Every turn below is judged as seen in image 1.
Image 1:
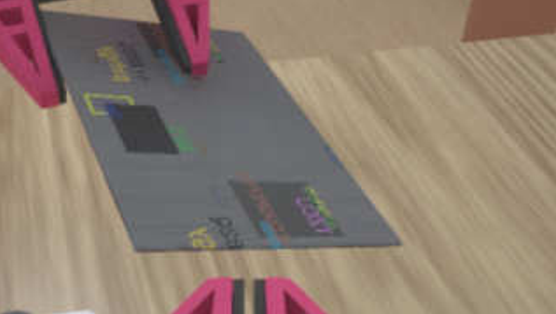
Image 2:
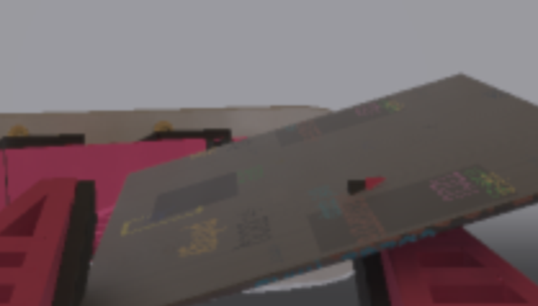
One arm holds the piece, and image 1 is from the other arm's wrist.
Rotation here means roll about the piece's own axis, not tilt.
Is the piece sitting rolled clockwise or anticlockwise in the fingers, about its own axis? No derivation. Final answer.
Clockwise
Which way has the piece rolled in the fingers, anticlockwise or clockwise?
Clockwise
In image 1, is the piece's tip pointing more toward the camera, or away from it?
Toward
